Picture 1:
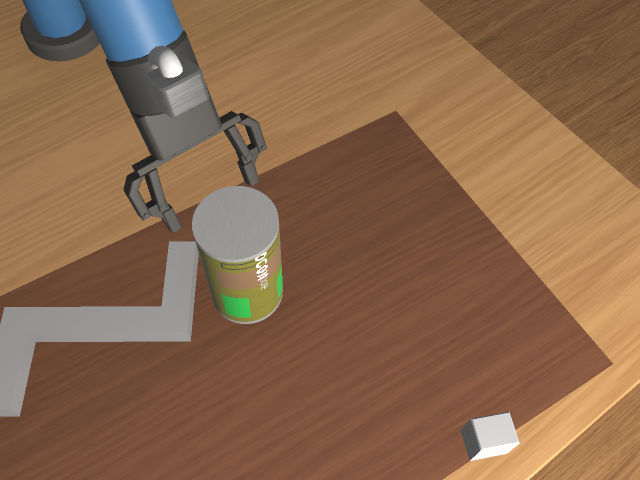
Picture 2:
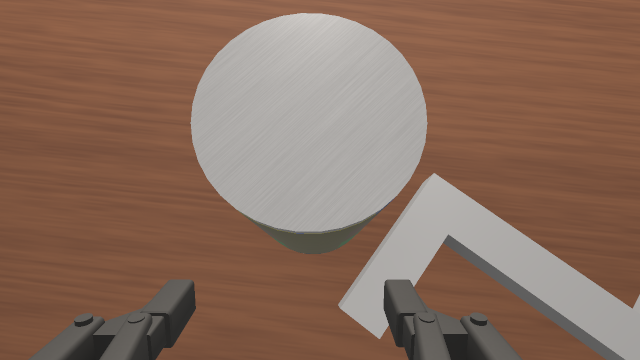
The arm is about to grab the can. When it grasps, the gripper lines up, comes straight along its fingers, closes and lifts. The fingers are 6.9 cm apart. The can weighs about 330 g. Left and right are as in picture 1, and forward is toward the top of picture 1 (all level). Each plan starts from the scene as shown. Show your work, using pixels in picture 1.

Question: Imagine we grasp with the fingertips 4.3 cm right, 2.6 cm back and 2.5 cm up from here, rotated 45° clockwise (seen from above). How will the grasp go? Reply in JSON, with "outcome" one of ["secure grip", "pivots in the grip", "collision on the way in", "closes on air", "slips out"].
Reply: Open fingertips: (219, 209) and (303, 220)
Their height above the table: 10.2 cm
Way in: a finger hits the can at (216, 191).
Answer: {"outcome": "collision on the way in"}

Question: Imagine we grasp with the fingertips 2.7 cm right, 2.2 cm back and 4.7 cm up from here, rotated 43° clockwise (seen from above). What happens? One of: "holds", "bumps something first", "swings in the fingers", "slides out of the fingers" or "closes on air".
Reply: Open fingertips: (195, 190) and (283, 199)
Their height above the table: 12.3 cm
Way in: clear.
The fingers overlap it by 0.1 cm from their tips.
They meet a corner or a slope.
That's too steep for friction to hold.
Answer: slides out of the fingers
